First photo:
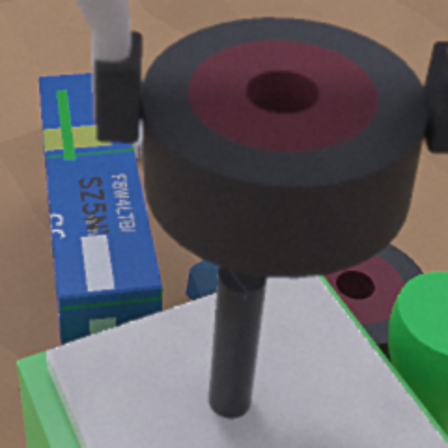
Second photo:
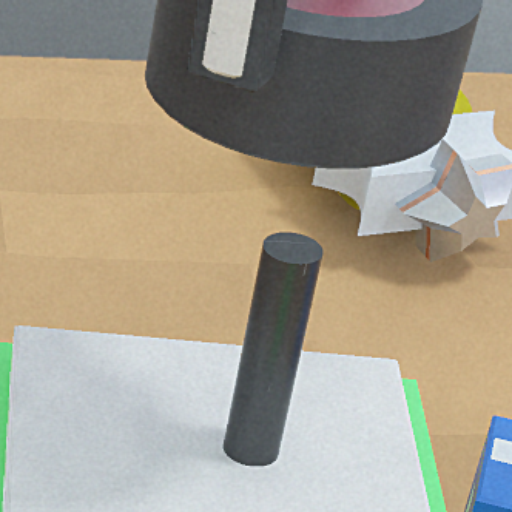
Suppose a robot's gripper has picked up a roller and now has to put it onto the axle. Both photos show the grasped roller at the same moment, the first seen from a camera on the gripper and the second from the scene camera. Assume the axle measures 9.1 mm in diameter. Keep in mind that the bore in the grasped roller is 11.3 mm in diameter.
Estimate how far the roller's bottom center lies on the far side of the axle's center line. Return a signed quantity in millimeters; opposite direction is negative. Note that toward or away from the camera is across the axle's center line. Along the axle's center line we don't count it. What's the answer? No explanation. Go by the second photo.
-2.4

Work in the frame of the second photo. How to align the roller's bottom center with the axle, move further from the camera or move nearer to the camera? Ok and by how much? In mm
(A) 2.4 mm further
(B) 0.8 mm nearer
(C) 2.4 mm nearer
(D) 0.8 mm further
A

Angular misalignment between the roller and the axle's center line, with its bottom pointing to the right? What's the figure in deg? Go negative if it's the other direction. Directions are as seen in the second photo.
-1

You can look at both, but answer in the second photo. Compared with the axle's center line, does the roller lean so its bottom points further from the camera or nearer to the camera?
nearer
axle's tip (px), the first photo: (242, 274)
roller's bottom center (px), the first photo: (275, 183)
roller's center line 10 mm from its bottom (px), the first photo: (278, 136)
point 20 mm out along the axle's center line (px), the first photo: (251, 194)
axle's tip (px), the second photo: (293, 247)
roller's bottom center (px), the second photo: (295, 98)
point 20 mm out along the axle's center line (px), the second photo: (317, 130)
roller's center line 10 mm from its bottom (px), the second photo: (309, 33)
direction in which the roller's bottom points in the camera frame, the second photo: [-0.08, 0.81, 0.59]
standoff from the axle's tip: 25.4 mm
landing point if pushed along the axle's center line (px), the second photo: (264, 251)
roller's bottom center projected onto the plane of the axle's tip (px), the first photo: (262, 287)
